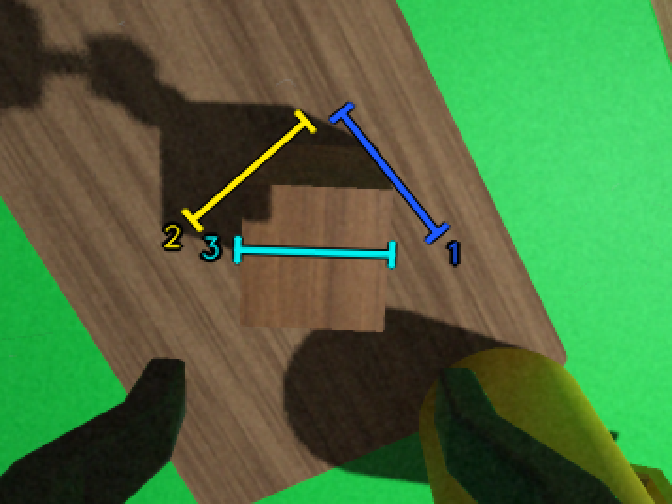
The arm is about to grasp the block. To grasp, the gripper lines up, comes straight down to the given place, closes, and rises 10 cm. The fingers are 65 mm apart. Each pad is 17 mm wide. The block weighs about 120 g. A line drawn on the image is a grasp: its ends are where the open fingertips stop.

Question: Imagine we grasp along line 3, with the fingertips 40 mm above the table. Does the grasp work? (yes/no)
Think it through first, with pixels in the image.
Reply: Open fingertips: [237, 249] and [391, 254]
Way in: clear.
The fingers overlap it by 21 mm from their tips.
Width at the pads: 56 mm
Once gripped, the pads press on it head-on.
Weight: about 120 g
Center of mass: [315, 228], 6 mm horizontally from the middle of where it's gripped
The pads can hold that.
Answer: yes
